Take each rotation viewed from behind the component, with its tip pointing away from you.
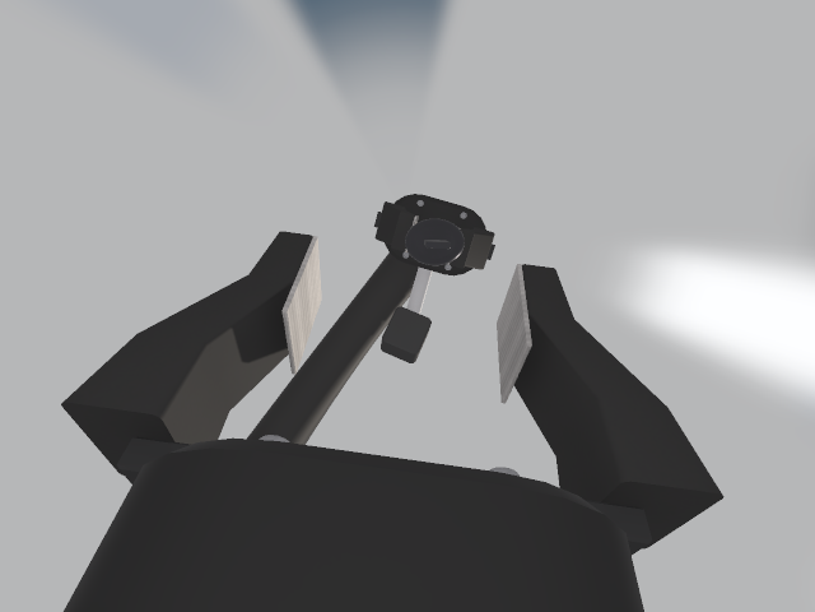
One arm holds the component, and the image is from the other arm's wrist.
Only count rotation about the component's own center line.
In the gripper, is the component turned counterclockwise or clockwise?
Clockwise
